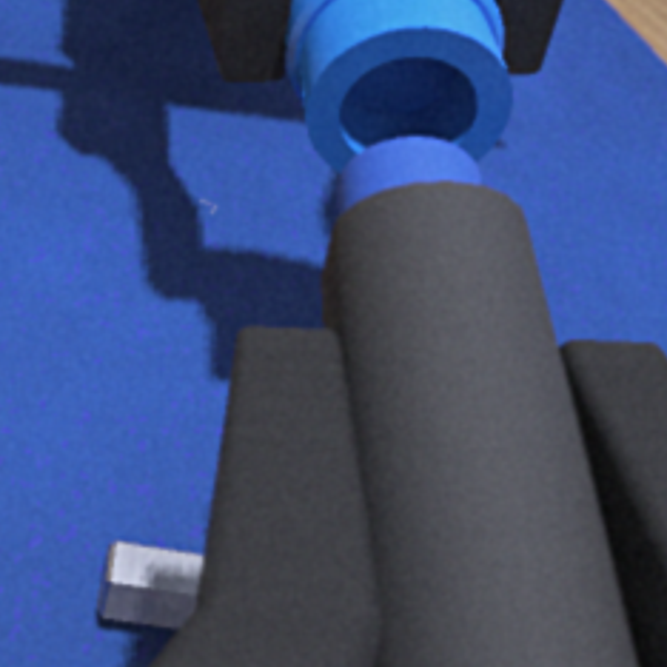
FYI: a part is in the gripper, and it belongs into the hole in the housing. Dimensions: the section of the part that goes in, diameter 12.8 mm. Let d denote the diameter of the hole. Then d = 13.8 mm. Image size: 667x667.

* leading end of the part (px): [406, 179]
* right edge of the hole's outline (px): [477, 97]
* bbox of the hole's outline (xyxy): [339, 56, 477, 164]
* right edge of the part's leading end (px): [474, 169]
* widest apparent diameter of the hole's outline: 140 px
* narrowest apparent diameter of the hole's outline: 106 px
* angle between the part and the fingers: 22°
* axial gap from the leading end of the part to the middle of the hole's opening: 9.5 mm
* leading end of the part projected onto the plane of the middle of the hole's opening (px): [392, 115]
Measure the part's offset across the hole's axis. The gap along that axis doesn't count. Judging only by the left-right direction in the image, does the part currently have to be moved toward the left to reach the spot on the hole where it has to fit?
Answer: No
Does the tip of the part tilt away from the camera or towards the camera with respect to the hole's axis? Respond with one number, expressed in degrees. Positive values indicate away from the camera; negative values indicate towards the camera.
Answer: -10
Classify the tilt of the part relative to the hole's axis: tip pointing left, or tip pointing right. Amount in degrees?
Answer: 4° right
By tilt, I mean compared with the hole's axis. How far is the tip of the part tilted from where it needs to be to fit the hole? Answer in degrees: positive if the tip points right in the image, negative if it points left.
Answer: +4°
